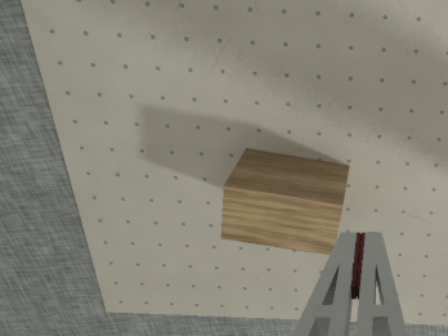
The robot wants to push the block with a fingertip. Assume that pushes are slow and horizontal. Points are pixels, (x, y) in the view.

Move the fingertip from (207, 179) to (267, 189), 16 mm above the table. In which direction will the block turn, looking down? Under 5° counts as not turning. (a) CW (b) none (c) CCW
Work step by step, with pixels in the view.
In the view, it goes mostly right.
The center of mass is at (288, 200). Projected to the push's height, it's at (291, 192).
The push's line passes through the center of mass.
Pushing right, through the center of mass, slides it with almost no turn.
Answer: b
